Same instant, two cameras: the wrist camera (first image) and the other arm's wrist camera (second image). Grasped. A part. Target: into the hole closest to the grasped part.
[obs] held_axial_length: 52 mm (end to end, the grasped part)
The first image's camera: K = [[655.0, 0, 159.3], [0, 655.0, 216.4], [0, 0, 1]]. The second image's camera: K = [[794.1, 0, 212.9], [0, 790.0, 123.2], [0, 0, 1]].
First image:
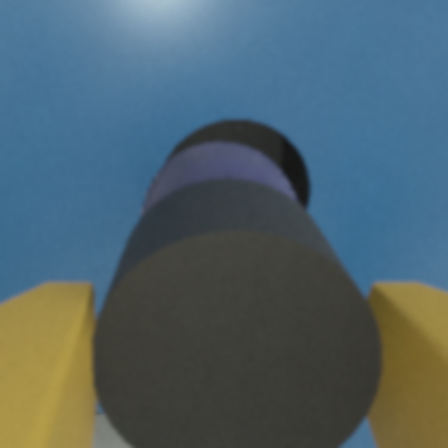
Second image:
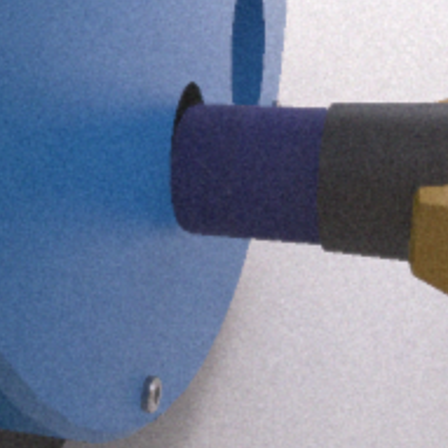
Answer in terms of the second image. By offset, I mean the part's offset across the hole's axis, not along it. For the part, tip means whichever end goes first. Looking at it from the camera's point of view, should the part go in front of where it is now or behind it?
behind

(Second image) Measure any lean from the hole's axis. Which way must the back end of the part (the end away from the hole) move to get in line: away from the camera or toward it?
Away from the camera

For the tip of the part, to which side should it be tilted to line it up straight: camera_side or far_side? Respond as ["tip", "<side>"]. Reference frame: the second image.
["tip", "camera_side"]

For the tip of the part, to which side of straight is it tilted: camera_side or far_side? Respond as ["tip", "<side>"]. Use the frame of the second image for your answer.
["tip", "far_side"]

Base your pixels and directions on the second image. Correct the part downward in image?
No
